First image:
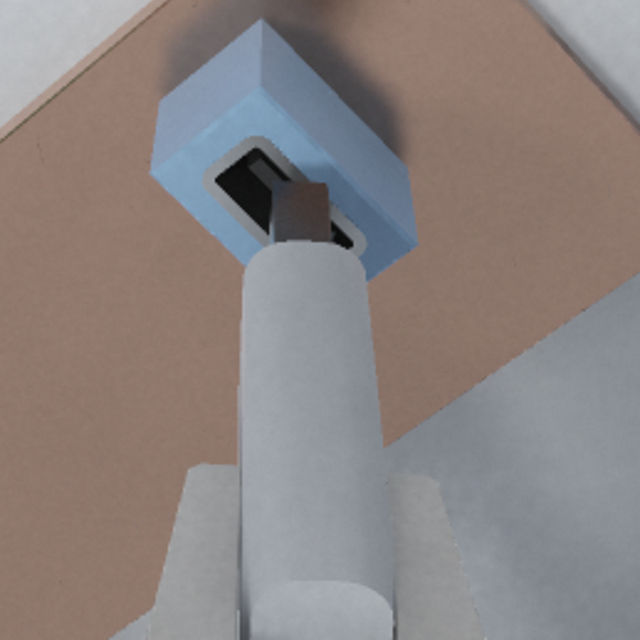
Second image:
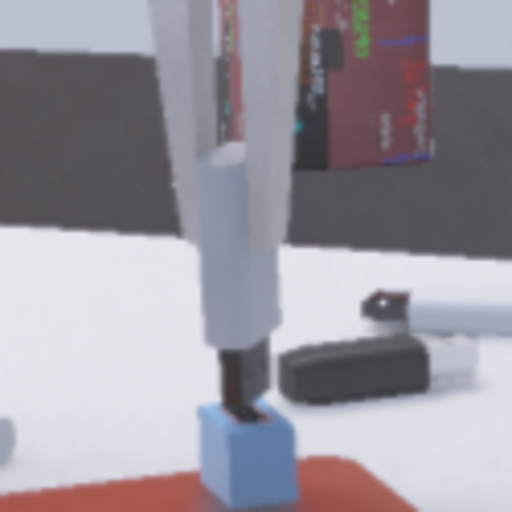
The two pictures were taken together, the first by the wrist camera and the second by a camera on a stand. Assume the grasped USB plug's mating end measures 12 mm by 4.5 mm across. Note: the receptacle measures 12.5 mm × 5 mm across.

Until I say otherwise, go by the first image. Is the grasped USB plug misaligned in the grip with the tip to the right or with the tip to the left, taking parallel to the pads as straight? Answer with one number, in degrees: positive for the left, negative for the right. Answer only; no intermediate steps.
+1

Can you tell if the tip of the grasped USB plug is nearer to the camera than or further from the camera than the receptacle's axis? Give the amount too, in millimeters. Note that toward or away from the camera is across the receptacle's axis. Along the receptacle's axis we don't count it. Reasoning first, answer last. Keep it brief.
The first image: tip at [296, 241], receptacle at [284, 212]
The second image: tip at [247, 399], receptacle at [245, 413]
Let g be the gap along the axis, d the offset away from the first image's camera, and s the offset to the right in the first image
s ≈ 0.9 mm
In the first image it looks 2.4 mm out along the axis: 0.49 g + 0.87 d - 0.01 s = 2.4
In the second image it looks 2.6 mm out along the axis: 0.97 g - 0.24 d - 0.11 s = 2.6
Solving: g = 3.0 mm, d = 1.1 mm
Answer: further, 1.1 mm

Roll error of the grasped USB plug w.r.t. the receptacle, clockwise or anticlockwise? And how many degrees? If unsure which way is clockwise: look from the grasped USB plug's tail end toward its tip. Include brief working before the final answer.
Across its tip, its midline runs from [269, 240] to [324, 242]
Matched to the receptacle, that would run from [275, 256] to [317, 226]
So it's rolled about 44° clockwise
Answer: clockwise, 44°

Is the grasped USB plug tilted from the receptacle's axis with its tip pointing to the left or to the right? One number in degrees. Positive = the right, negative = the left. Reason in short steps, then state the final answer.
Tip at [296, 241]
30 mm back along its center line: [309, 500]
If it were straight, that would be at [300, 471]
The difference has a component of 8.4 px to the right
At about 14.98 px/mm, that's 8.4 / 14.98 = 0.6 mm
Its tail end leans asin(0.6 / 30) = 1° that way, so its tip points to the left
Answer: -1

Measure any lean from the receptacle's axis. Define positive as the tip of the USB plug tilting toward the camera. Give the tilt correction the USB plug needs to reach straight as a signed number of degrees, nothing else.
-5
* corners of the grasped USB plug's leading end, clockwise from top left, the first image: [271, 179], [328, 180], [320, 301], [266, 299]
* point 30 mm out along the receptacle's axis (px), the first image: [286, 430]
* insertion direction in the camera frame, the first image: [0.06, -0.41, 0.91]
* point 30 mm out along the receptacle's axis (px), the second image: [238, 249]
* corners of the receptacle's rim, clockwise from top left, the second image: [222, 406], [249, 403], [269, 420], [242, 423]
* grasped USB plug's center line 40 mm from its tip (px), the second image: [234, 182]
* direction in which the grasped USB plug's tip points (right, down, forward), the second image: [0.04, 0.96, 0.29]
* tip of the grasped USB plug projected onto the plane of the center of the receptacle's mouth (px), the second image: [248, 415]
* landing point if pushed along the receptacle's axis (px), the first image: [296, 222]

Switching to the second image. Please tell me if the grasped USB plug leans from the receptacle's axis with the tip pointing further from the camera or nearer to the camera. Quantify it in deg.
further, 5°

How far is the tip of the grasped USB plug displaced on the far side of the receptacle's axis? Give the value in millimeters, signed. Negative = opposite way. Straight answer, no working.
-1.3

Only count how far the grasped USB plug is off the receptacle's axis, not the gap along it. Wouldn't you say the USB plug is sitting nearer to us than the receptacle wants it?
Yes
